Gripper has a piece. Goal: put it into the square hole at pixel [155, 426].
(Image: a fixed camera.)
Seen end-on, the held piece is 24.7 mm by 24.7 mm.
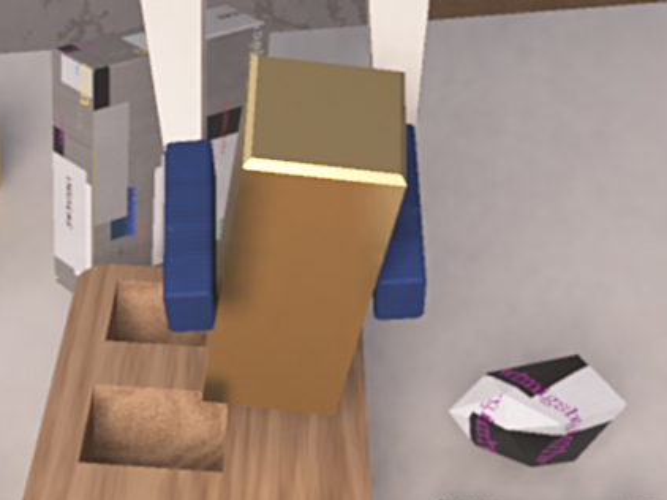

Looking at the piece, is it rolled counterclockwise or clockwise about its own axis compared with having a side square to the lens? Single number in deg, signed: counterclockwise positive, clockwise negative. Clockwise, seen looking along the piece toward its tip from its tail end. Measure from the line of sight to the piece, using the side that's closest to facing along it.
+7.9
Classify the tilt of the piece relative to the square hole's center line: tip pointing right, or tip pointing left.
Left
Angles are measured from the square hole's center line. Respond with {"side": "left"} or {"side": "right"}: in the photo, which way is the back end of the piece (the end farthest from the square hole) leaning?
{"side": "right"}
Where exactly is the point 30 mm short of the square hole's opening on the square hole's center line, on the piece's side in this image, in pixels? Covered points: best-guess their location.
[160, 287]
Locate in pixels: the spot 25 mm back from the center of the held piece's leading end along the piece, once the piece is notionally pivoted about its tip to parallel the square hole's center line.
[280, 238]
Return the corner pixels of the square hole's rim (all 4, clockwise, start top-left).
[93, 384], [228, 393], [222, 472], [77, 462]
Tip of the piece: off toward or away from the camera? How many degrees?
Away, 19.9°
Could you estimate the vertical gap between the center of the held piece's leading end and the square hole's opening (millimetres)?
13
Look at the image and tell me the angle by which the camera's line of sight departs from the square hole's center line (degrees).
55.8
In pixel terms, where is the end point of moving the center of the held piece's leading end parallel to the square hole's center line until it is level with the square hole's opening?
[264, 414]
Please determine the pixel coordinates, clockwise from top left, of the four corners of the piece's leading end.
[214, 306], [330, 319], [328, 414], [206, 400]
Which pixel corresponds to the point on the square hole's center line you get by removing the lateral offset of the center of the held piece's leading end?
[157, 371]
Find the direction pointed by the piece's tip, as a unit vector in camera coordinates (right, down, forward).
[-0.05, 0.50, 0.86]
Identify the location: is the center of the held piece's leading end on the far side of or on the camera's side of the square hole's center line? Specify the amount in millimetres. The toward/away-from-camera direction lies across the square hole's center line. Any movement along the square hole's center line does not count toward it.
6 mm to the far side
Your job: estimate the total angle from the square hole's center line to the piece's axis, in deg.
20.4
